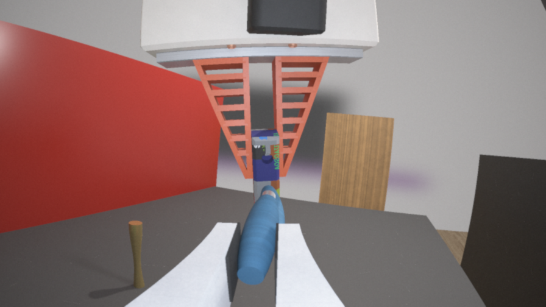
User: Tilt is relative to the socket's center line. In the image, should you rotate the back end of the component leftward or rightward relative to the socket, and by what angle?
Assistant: Rightward, 12°
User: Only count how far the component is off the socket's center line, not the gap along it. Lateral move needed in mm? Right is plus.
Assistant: 3.0 mm
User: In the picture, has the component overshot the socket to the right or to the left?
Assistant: It has overshot to the left.
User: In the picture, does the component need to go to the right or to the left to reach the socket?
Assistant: It needs to go to the right.
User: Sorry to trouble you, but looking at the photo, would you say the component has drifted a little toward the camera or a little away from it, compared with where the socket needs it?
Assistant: toward
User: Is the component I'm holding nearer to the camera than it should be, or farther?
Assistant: It's nearer than it should be.
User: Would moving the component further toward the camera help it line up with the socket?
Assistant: No
